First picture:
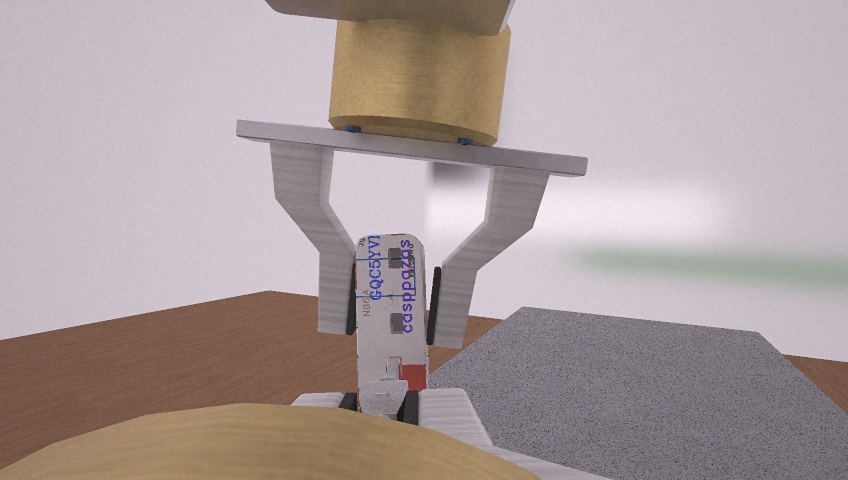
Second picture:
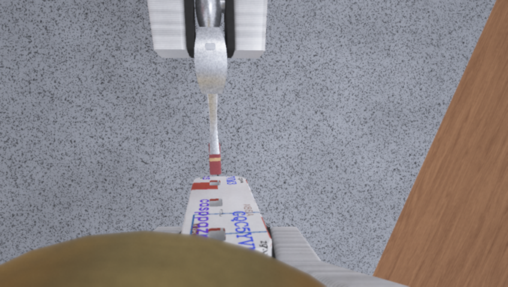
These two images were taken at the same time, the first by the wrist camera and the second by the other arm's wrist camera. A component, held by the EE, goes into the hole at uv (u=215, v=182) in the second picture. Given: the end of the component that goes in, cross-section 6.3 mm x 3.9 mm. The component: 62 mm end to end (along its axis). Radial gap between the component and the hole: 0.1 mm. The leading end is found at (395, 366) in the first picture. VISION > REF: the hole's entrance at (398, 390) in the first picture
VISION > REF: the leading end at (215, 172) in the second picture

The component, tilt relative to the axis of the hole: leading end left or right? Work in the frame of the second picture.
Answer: right

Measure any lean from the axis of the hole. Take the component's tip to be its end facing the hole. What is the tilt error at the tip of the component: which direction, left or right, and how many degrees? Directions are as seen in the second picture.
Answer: Right, 2°

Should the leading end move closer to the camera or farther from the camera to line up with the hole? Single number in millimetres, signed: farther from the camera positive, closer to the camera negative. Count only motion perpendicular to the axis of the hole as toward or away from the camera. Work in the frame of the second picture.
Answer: 8.5

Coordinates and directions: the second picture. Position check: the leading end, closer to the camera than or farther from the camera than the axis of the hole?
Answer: closer

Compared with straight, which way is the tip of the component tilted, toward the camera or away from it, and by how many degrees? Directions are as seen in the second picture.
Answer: Toward the camera, 2°
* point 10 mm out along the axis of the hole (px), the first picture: (395, 399)
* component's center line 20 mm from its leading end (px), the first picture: (390, 387)
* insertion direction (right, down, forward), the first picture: [0.04, 0.06, 1.00]
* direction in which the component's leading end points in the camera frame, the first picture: [0.00, 0.02, 1.00]
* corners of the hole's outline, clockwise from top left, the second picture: (209, 180), (220, 180), (220, 185), (209, 185)
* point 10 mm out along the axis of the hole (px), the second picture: (215, 157)
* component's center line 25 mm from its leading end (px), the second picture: (212, 100)
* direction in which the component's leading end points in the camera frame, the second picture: [0.02, 0.99, 0.12]
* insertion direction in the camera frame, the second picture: [-0.02, 0.99, 0.16]
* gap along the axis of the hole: 6.3 mm
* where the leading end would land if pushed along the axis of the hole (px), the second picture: (215, 189)
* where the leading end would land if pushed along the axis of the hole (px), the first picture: (397, 362)

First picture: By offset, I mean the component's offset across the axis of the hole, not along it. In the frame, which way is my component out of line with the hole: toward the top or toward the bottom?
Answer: top

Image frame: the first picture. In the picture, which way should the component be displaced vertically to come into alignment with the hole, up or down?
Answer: Down
